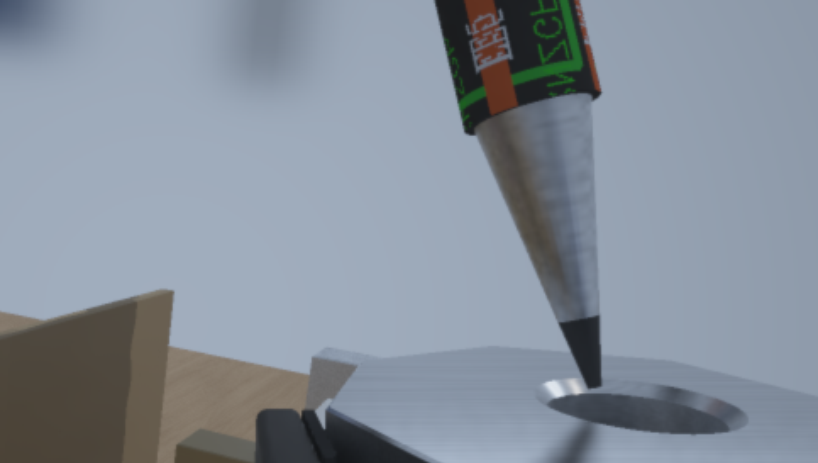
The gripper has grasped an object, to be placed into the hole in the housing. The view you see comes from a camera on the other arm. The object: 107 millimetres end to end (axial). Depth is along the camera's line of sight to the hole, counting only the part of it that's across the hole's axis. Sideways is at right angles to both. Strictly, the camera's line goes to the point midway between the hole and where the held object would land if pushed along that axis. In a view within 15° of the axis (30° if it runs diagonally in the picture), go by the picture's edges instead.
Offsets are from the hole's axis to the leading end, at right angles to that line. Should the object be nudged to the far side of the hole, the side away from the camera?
Yes
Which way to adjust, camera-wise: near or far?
Far.
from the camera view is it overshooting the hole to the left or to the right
to the left
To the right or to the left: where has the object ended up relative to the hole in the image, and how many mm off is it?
To the left, 4.2 mm
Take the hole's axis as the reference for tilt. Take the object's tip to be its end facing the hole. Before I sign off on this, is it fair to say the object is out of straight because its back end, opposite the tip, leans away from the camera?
Yes
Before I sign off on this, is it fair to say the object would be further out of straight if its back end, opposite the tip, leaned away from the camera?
Yes
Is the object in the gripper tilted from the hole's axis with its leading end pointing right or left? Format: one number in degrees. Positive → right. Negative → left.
17
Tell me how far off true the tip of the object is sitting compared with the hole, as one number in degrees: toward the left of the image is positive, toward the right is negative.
-17°
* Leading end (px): [594, 387]
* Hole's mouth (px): [635, 403]
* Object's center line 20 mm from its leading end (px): [554, 215]
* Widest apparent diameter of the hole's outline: 185 px
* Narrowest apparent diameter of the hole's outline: 42 px
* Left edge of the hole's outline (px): [548, 392]
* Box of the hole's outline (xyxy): [547, 381, 731, 429]
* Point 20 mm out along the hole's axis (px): [655, 229]
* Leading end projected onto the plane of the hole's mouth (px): [592, 406]
